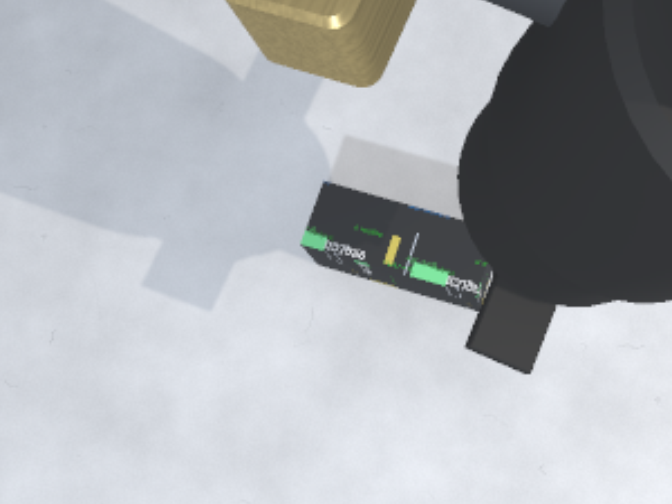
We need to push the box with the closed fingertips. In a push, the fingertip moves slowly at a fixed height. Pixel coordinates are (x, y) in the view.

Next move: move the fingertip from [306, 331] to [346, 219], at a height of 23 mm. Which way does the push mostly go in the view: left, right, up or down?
up

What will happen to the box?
It slides, and turns clockwise by about 40° (seen from above).
